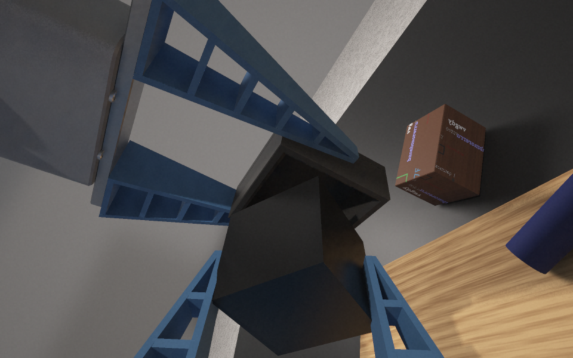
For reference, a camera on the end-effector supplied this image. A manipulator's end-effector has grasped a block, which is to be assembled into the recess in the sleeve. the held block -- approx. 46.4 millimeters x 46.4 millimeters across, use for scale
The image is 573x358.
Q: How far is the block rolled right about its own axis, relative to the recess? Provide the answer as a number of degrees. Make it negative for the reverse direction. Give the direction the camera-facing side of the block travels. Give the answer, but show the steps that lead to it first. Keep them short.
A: Across its leading end, its midline runs from (258, 244) to (342, 211)
Matched to the recess, that would run from (275, 255) to (325, 197)
So it's rolled about 29° right
Answer: 29
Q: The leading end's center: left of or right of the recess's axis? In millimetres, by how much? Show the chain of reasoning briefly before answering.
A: Leading end at (298, 228), recess at (304, 209)
Gap along the axis ≈ 9.8 mm
Pushed straight in, it lands at (300, 213)
Its miss has a component of 3.7 px left
Scale that way ≈ 2.0 px/mm
Offset = 3.7 / 2.0 = 1.8 mm
Answer: 1.8 mm left
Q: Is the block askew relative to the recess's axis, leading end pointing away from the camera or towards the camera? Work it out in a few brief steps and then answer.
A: If it were straight, the block would be seen about 52° from end-on
It's seen about 46° from end-on
Its back end leans 52 - 46 = 6° towards the camera, so its leading end points away from the camera
Answer: away
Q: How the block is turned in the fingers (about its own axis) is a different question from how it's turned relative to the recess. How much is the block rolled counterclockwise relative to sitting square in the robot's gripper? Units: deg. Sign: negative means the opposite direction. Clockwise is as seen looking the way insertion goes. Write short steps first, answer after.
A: Across its leading end, its midline runs from (258, 244) to (342, 211)
Square in the fingers, that would run from (250, 226) to (347, 230)
So it's rolled about 32° counterclockwise
Answer: 32
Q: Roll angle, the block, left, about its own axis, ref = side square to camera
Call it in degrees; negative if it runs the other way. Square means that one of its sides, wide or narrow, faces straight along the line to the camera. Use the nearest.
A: 31
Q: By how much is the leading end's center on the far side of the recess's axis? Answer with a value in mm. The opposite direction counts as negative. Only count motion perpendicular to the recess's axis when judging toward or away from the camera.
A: 2.9
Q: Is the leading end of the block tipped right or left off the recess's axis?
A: left
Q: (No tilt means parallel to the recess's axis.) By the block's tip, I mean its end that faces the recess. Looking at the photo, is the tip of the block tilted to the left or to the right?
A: To the left.
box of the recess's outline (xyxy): [240, 157, 374, 249]
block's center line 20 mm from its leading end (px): (298, 261)
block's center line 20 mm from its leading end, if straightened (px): (295, 264)
